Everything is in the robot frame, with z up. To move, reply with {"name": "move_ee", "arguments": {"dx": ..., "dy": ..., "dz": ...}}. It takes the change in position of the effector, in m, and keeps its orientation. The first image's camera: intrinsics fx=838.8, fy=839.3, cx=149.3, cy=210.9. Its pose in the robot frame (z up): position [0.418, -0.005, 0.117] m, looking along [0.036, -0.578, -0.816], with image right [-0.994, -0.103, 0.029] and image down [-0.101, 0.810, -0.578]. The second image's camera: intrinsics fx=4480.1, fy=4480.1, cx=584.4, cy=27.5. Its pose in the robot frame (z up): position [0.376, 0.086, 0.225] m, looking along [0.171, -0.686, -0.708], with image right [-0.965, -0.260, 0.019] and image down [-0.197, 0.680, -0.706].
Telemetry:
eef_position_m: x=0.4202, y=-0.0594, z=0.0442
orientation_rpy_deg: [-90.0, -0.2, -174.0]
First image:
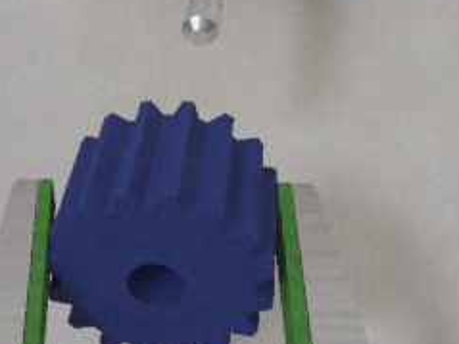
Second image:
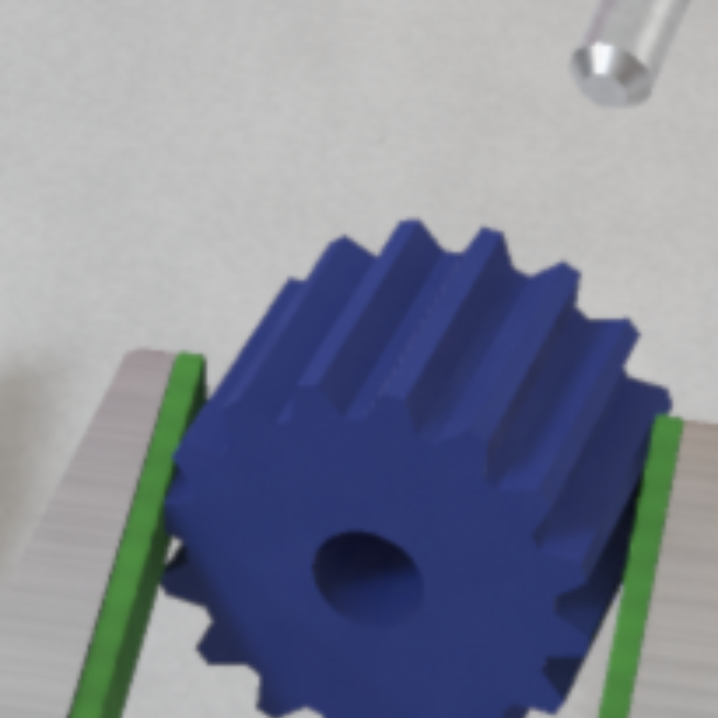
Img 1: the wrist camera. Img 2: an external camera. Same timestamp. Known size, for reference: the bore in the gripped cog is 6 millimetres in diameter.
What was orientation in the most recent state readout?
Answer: [-90.0, -0.2, -174.0]
